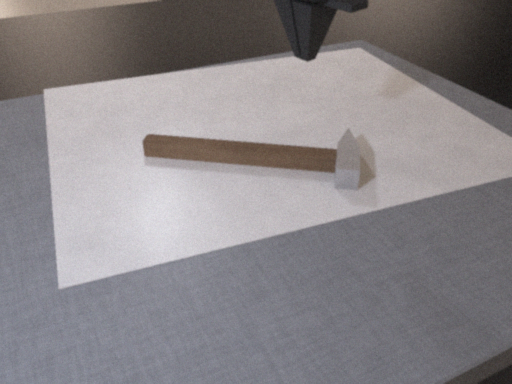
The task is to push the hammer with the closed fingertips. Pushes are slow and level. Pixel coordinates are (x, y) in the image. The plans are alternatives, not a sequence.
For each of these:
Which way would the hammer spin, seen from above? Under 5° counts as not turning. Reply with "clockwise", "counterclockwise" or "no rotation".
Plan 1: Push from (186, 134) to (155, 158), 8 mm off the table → counterclockwise
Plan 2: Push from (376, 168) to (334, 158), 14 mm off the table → no rotation
